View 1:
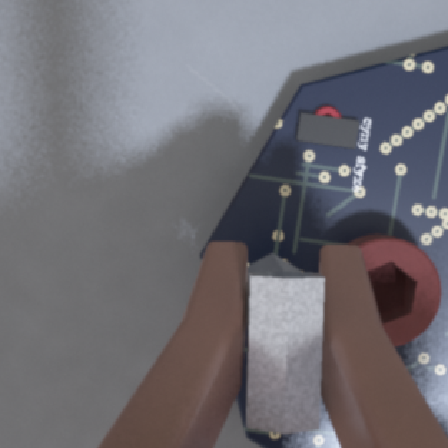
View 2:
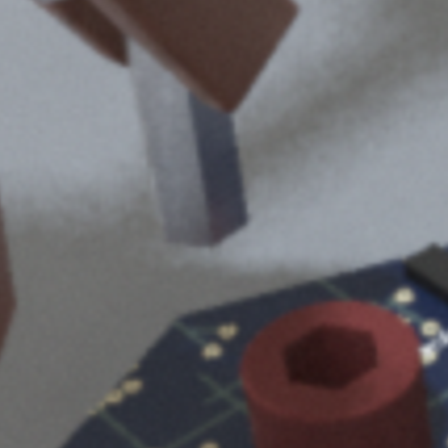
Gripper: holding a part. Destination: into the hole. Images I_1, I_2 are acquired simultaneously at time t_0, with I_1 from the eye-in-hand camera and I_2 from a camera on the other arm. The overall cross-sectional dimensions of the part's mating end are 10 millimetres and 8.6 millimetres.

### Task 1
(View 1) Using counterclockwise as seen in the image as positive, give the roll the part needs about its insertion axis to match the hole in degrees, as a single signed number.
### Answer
-7

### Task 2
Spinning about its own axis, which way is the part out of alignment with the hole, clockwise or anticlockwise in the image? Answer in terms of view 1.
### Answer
It's out anticlockwise.
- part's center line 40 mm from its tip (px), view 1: [286, 318]

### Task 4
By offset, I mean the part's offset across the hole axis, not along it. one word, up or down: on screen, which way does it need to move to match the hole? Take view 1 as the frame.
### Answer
down
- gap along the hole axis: 6.9 mm
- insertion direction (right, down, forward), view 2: [0.10, 0.76, 0.64]

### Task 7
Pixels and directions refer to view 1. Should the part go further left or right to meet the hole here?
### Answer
right

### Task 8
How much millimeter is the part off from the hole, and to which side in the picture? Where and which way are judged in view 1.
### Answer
18.9 mm to the left
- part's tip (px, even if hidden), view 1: [271, 284]
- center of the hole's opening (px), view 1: [386, 293]
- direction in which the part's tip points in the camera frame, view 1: [0.01, -0.14, 0.99]
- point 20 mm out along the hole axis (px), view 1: [404, 308]
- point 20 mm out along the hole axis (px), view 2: [305, 192]
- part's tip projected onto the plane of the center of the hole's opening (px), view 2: [214, 276]
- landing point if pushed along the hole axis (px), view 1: [270, 280]
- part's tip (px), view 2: [203, 223]
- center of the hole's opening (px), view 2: [330, 356]

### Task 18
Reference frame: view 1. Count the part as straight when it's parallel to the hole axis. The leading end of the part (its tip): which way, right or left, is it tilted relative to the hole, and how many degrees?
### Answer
Left, 2°

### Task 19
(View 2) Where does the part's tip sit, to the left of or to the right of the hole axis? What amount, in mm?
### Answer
left, 10.2 mm
